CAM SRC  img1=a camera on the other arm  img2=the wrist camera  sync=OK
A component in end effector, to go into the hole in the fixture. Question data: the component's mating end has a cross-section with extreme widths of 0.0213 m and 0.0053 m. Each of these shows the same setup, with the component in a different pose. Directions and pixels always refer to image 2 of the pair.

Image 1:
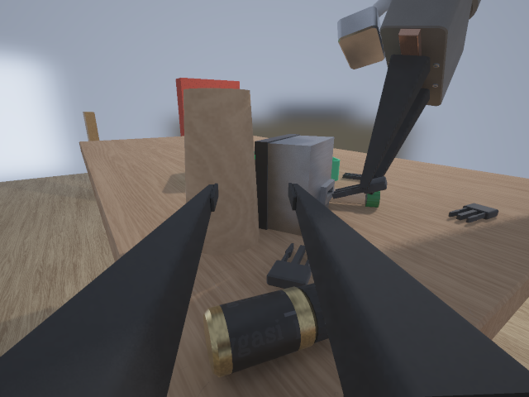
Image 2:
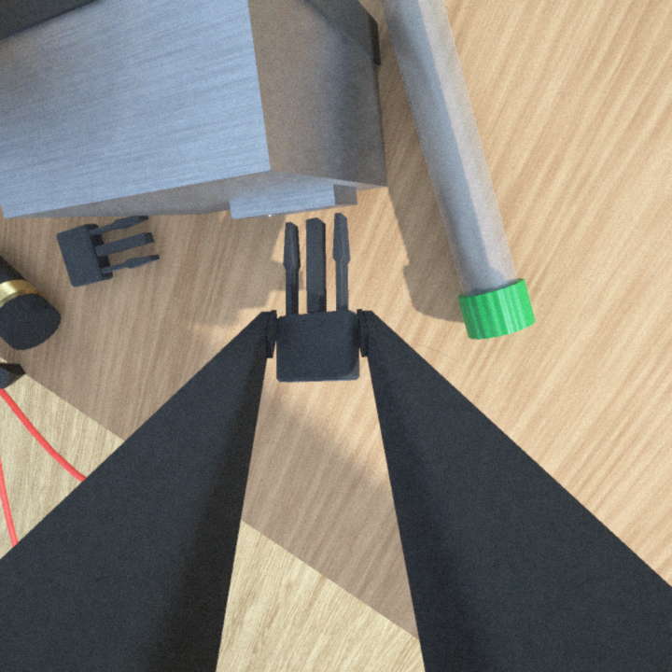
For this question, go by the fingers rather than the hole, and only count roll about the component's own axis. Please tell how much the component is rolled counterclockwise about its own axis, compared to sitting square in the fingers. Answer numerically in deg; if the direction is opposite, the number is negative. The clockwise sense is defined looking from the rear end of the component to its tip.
+26.1

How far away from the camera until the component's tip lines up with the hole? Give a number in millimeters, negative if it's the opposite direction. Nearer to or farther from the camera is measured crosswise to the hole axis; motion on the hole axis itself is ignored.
-0.6

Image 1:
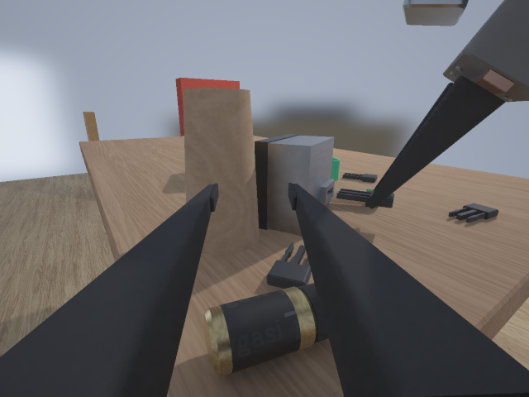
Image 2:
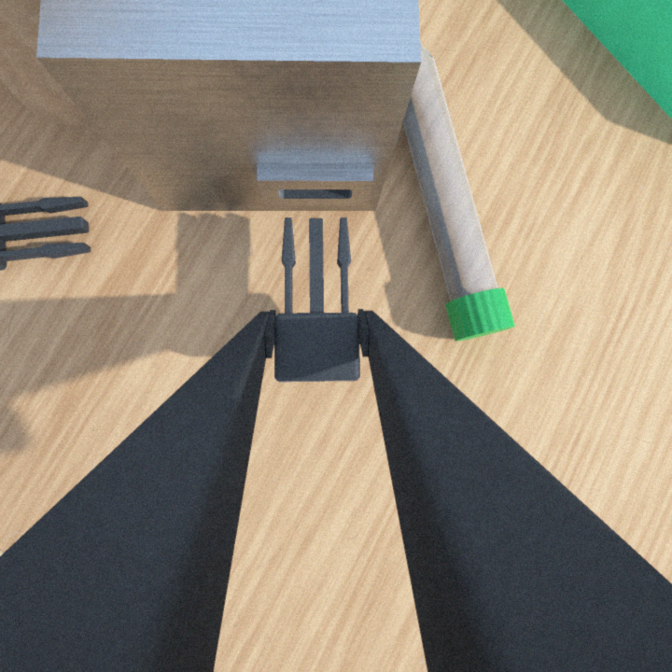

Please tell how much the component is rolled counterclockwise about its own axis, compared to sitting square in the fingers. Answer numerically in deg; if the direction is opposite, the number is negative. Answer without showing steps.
0.0

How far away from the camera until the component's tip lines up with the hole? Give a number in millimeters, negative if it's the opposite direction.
0.0

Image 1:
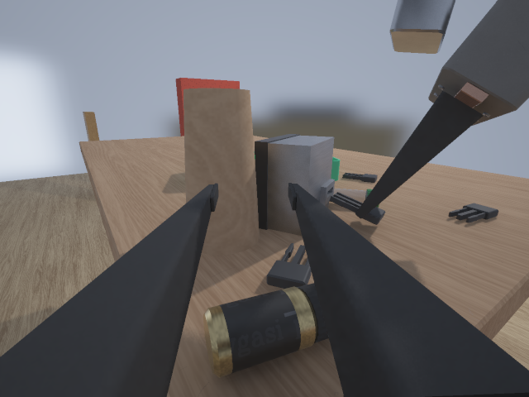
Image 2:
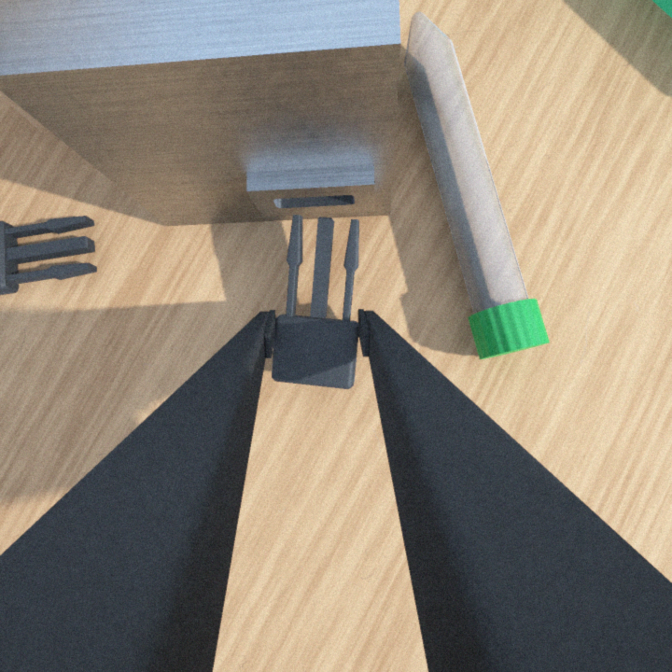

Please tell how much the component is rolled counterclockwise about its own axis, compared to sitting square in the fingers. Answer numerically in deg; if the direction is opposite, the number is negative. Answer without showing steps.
+8.3

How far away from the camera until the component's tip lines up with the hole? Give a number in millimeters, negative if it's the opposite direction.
-4.3

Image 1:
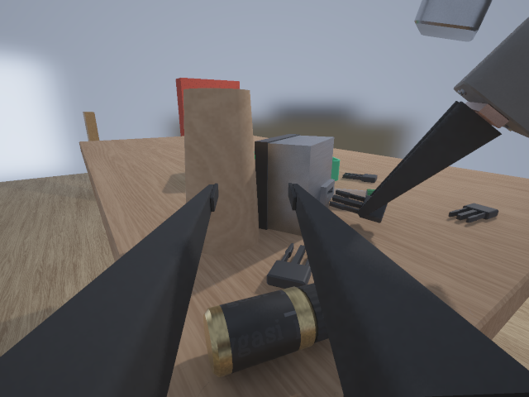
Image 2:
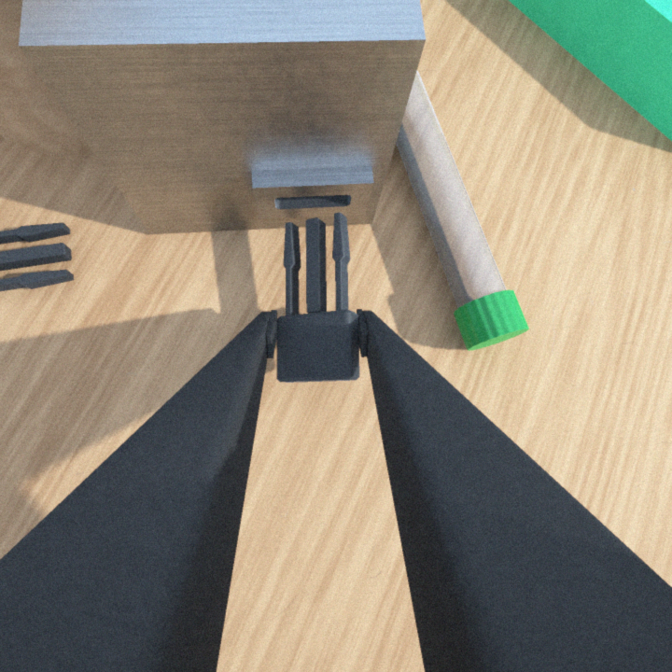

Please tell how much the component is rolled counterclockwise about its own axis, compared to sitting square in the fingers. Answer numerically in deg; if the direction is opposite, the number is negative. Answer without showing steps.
+27.4

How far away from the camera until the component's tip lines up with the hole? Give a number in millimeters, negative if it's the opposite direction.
-5.7
